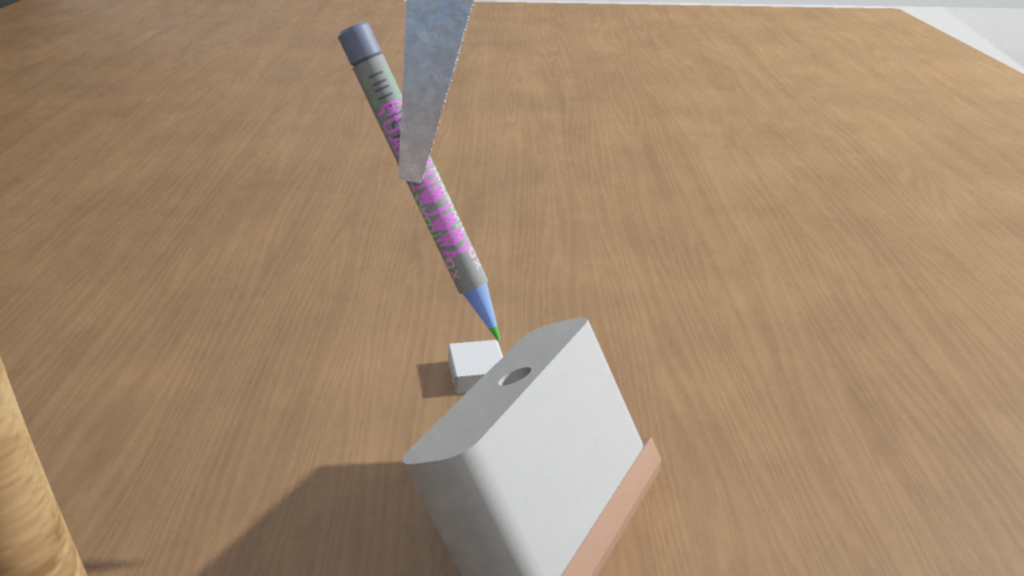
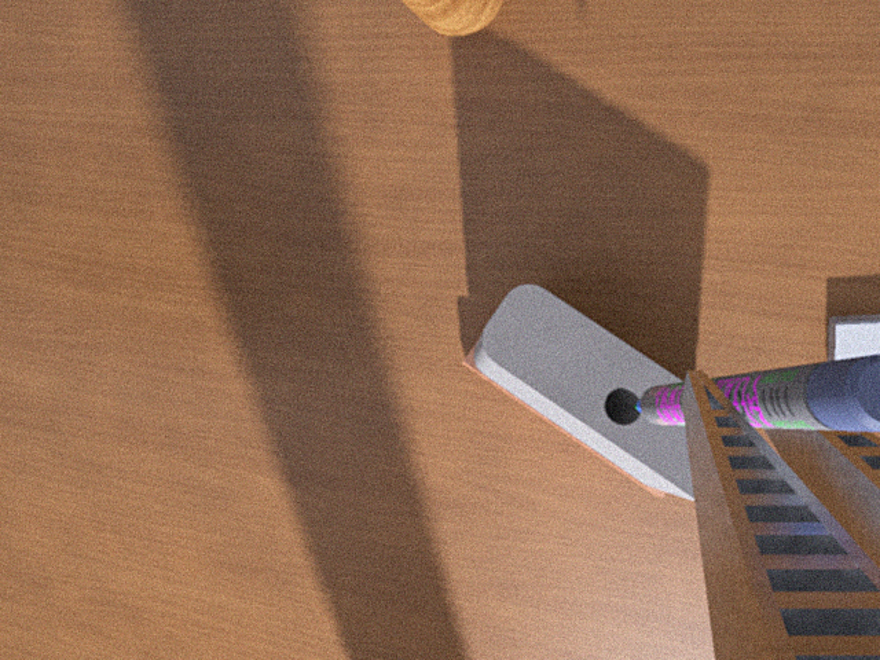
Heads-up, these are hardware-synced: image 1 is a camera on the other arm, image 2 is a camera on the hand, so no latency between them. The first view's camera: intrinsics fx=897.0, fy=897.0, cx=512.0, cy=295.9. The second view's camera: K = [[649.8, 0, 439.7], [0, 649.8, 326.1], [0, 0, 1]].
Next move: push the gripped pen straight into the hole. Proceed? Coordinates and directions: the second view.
Yes. It's lined up and straight, so push it straight in.
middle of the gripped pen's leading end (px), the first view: (498, 339)
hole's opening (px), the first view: (514, 376)
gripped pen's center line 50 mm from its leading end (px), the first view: (434, 202)
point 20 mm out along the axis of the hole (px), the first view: (490, 323)
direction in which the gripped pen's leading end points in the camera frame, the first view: [0.41, 0.89, 0.22]
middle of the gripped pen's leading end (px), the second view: (636, 406)
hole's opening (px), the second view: (623, 406)
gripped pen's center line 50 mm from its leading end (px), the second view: (705, 402)
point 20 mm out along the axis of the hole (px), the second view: (642, 405)
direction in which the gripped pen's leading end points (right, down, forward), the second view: [-0.01, 0.14, 0.99]
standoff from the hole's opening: 13.9 mm
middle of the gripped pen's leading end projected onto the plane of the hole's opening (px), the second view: (623, 407)
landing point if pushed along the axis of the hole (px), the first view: (515, 375)
